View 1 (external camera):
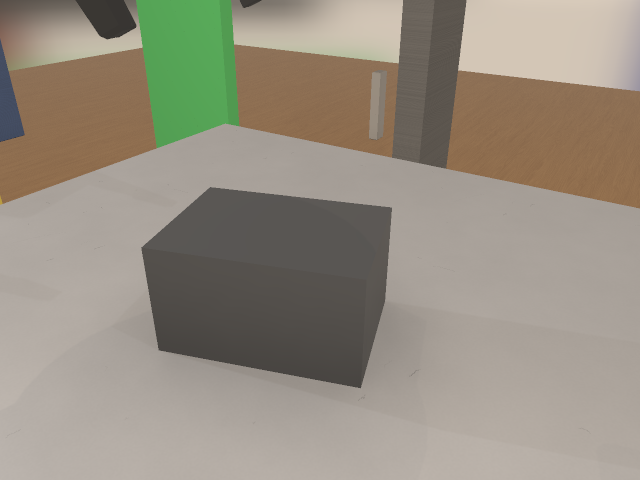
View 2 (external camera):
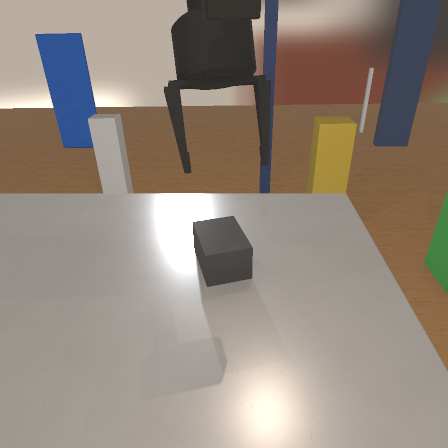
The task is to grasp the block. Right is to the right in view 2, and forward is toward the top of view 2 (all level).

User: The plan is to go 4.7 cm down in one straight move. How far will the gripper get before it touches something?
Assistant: All the way
